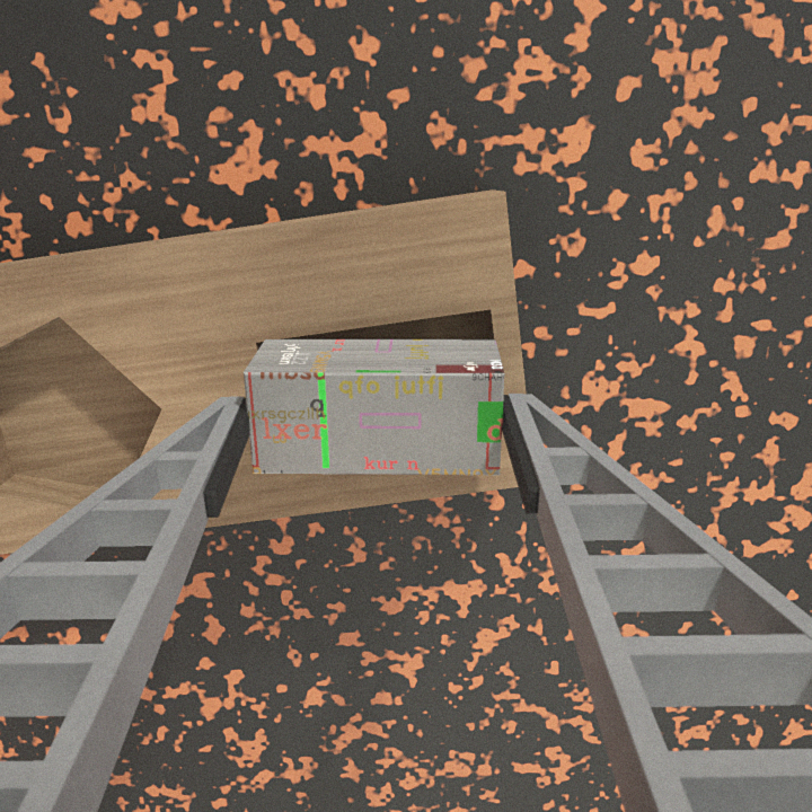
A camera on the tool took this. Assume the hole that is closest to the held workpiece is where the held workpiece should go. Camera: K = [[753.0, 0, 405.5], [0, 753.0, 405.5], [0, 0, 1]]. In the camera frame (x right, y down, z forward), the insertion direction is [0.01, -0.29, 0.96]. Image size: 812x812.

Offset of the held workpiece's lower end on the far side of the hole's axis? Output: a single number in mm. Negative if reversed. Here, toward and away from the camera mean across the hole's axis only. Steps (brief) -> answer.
Leading end at (381, 385), hole at (380, 378)
Gap along the axis ≈ 1.7 mm
Pushed straight in, it lands at (381, 383)
Its miss has a component of 4.6 px further from the camera
Scale that way ≈ 4.6 px/mm
Offset = 4.6 / 4.6 = 1.0 mm
So: 1.0

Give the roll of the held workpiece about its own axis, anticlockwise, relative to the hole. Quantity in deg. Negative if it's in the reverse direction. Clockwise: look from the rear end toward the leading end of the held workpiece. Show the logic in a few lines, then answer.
Across its leading end, its midline runs from (269, 385) to (493, 386)
Matched to the hole, that would run from (272, 399) to (493, 371)
So it's rolled about 8° clockwise
So: -8

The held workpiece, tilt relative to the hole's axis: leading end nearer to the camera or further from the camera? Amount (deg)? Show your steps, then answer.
Leading end at (381, 385)
20 mm back along its center line: (374, 424)
If it were straight, that would be at (377, 414)
The difference has a component of 10.4 px further from the camera
At about 5.2 px/mm, that's 10.4 / 5.2 = 2.0 mm
Its rear end leans asin(2.0 / 20) = 6° that way, so its leading end points nearer to the camera
So: nearer, 6°
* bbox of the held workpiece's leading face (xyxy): [266, 338, 495, 431]
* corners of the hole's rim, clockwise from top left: (255, 342), (490, 309), (502, 414), (276, 444)
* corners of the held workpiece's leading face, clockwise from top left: (266, 338), (495, 339), (491, 431), (273, 429)
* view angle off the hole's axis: 15°
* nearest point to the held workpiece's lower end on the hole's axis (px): (380, 380)
